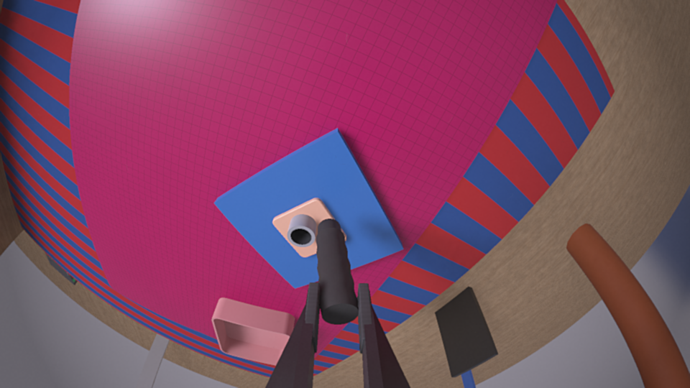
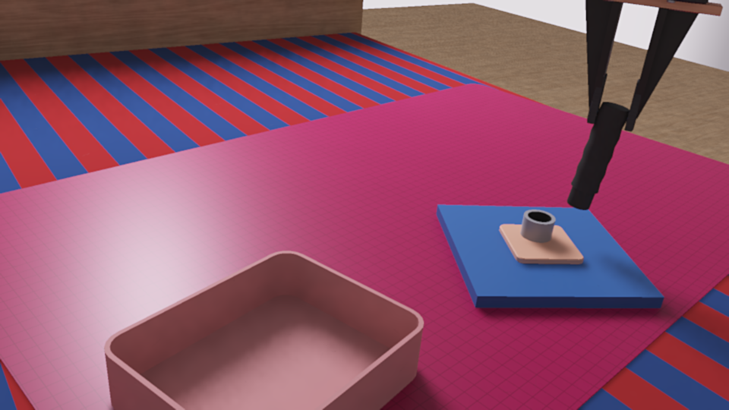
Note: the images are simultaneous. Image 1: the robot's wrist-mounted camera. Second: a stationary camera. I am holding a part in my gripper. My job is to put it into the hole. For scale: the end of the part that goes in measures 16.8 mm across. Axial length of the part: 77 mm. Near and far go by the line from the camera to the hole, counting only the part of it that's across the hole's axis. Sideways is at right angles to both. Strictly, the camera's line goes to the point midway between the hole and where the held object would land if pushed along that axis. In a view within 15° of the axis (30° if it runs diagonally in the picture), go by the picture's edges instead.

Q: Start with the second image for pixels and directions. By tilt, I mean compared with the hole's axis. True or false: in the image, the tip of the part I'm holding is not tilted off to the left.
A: False
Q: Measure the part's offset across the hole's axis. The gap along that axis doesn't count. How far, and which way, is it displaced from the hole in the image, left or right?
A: 24 mm right
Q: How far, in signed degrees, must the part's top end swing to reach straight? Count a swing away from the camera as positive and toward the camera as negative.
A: -3.3°
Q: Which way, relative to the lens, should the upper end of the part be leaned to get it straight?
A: Toward the lens
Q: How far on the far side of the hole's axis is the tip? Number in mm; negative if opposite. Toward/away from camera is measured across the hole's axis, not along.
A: +15
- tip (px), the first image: (329, 227)
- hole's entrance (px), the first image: (300, 236)
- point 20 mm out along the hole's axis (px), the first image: (297, 254)
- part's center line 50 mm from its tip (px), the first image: (335, 277)
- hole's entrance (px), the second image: (539, 216)
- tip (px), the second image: (577, 205)
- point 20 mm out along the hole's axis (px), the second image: (545, 192)
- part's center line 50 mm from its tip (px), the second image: (602, 142)
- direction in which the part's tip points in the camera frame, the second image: [-0.20, 0.88, 0.43]
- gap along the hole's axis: 9 mm
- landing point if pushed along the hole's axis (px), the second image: (575, 215)
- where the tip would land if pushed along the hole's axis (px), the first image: (329, 220)
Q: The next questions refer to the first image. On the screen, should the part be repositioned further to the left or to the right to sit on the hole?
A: It should be repositioned further to the left.
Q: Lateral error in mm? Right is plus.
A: 20 mm
